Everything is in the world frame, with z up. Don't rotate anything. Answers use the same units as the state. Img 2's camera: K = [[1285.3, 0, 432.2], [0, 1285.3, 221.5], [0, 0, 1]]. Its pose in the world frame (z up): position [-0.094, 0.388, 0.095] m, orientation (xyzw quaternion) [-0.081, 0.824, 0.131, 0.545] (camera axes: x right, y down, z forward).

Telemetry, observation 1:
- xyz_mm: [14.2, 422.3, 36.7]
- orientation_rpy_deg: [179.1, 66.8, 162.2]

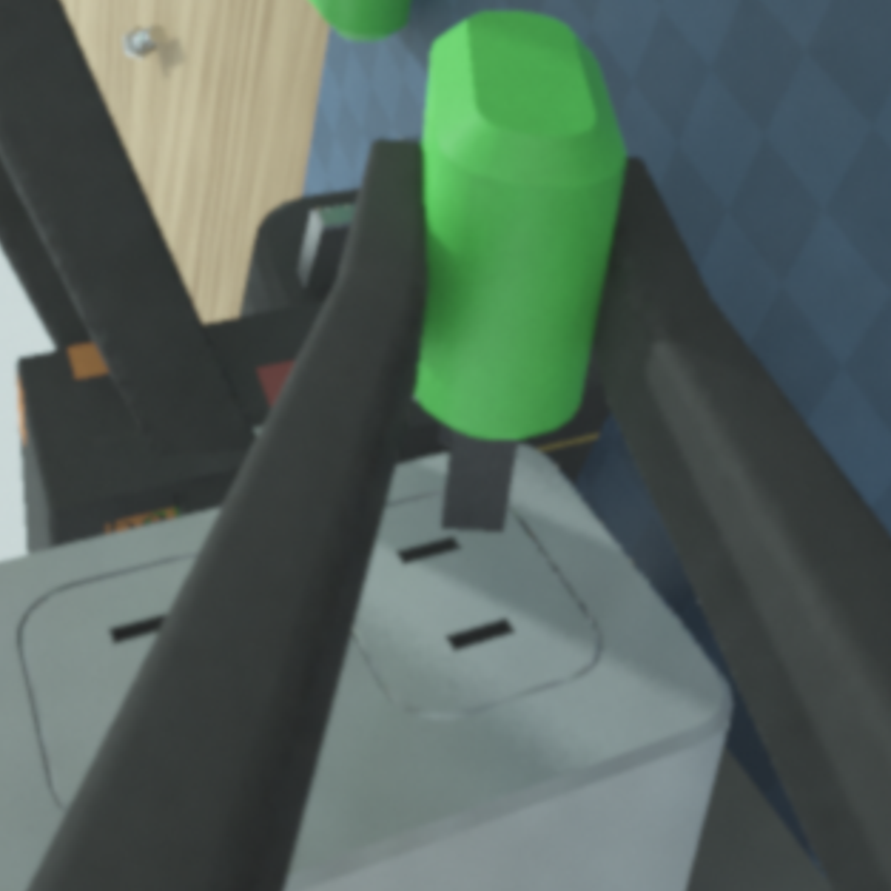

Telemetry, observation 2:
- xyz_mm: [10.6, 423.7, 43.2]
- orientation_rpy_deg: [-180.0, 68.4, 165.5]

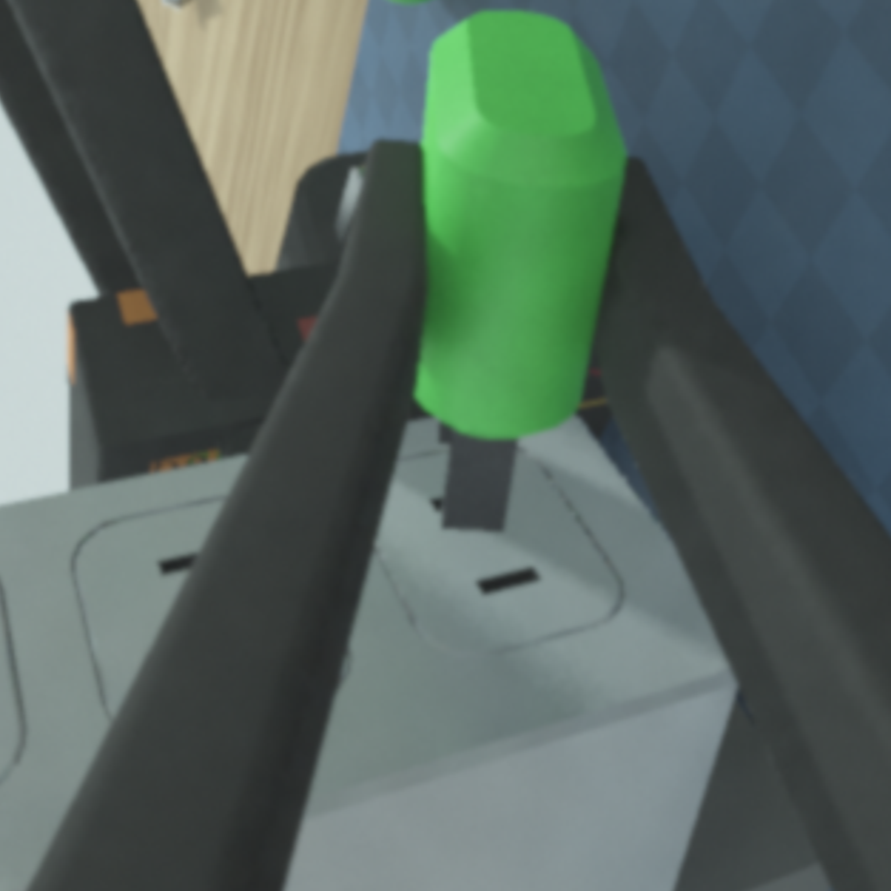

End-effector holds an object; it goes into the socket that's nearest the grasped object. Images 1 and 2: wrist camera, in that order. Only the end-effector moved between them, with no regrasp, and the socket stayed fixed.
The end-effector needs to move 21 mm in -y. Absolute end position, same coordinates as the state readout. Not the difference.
[10.6, 402.7, 43.2]
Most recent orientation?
[-180.0, 68.4, 165.5]
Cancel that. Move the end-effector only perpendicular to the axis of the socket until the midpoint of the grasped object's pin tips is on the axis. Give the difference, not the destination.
[0.8, -0.2, -3.2]
